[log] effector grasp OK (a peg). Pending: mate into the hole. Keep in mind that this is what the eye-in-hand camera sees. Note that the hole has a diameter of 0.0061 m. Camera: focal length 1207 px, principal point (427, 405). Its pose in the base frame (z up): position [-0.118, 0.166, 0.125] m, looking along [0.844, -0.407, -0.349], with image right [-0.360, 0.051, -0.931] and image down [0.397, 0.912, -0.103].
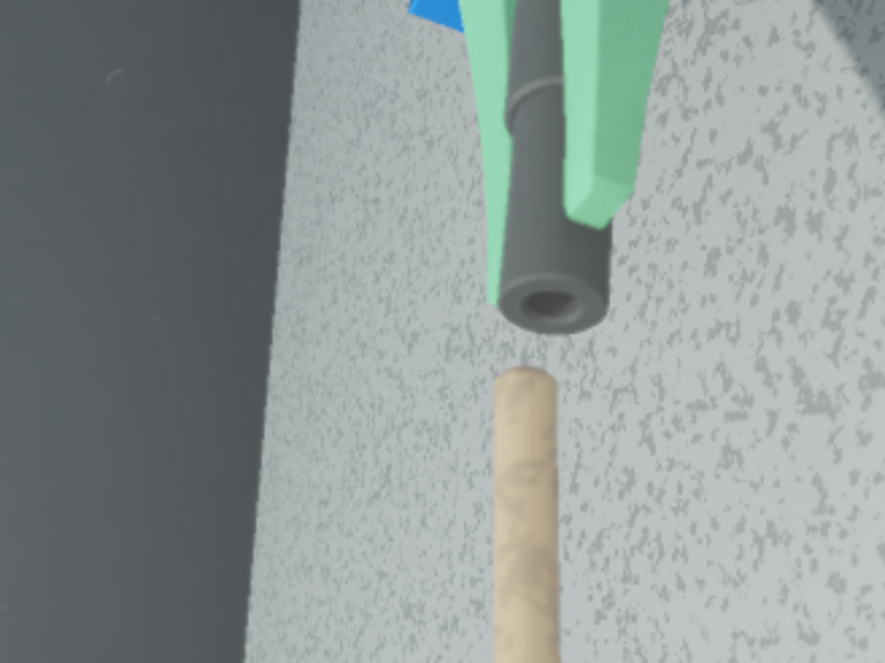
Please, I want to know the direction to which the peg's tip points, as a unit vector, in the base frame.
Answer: [-0.11, -0.99, -0.04]
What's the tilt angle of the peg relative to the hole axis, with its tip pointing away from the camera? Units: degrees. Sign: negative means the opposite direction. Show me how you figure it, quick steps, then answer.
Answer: If it were straight, the peg would be seen about 61° from end-on
It's seen about 70° from end-on
Its tail end leans 70 - 61 = 9° farther from the camera, so its tip points closer to the camera
Answer: -9
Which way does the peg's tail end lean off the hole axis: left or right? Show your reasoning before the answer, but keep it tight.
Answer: Tip at (525, 373)
20 mm back along its center line: (526, 582)
If it were straight, that would be at (508, 572)
The difference has a component of 18.3 px right
At about 11.36 px/mm, that's 18.3 / 11.36 = 1.6 mm
Its tail end leans asin(1.6 / 20) = 5° that way, so its tip points left
Answer: right
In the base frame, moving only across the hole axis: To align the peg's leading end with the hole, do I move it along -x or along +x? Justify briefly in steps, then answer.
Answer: Move right ≈ 2.3 mm, along [-0.40, 0.16, -0.90]
Move farther from the camera ≈ 19.6 mm, along [0.92, 0.07, -0.40]
x: 2.3 × -0.4 + 19.6 × 0.92 = 17.1 mm
Answer: +x
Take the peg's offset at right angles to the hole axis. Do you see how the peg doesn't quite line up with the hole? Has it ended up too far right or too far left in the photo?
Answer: It's ended up too far left.
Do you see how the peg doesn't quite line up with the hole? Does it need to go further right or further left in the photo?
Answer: It needs to go further right.
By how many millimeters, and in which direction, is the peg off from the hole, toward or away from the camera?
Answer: 19.6 mm toward the camera
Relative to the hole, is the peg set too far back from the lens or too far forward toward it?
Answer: Too far forward toward the lens, 19.6 mm.
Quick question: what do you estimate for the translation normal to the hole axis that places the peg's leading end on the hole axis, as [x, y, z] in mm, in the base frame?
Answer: [17.1, 1.7, -9.8]
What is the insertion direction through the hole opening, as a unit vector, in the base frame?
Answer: [0.00, -0.99, -0.17]
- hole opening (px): (552, 308)
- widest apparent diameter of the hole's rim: 53 px
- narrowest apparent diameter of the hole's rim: 28 px
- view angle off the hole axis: 57 degrees
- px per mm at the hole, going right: 8.6
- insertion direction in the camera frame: [0.11, -0.88, 0.46]
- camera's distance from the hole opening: 14.2 cm
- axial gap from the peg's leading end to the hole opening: 20.0 mm
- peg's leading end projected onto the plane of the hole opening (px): (539, 203)
